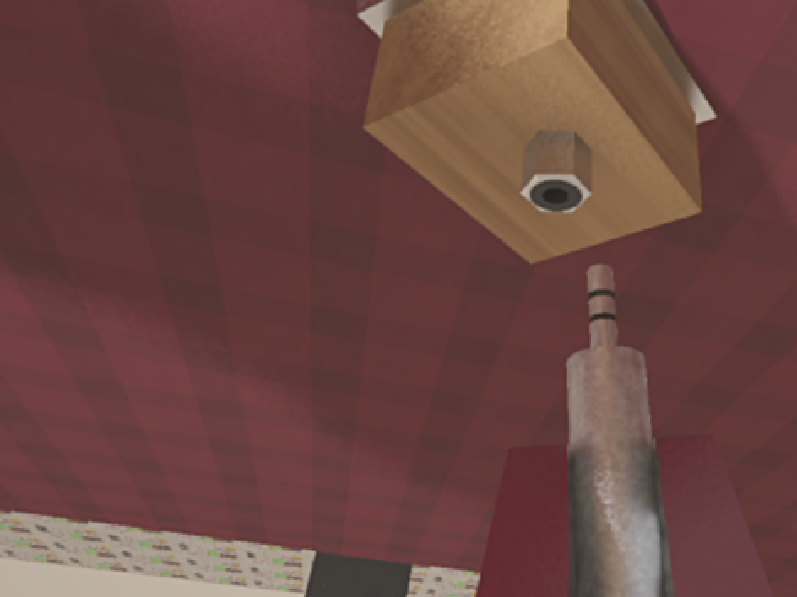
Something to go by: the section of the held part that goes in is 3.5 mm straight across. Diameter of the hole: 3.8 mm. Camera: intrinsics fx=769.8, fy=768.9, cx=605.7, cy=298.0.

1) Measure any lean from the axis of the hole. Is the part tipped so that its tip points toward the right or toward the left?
Its tip points toward the left.
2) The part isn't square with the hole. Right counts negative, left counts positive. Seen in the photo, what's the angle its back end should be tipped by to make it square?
4°
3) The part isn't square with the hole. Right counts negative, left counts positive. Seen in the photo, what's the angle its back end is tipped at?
-4°
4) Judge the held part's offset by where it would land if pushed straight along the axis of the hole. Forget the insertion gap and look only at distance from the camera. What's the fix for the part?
Move it toward the camera.
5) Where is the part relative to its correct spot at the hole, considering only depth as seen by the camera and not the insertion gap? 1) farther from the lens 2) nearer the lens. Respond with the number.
1
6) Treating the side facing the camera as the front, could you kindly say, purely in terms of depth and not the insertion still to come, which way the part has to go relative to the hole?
Toward the front
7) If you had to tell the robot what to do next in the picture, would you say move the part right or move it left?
I'd say move it left.
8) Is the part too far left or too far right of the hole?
right
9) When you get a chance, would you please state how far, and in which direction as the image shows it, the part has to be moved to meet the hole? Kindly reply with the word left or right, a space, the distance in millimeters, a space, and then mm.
left 6 mm
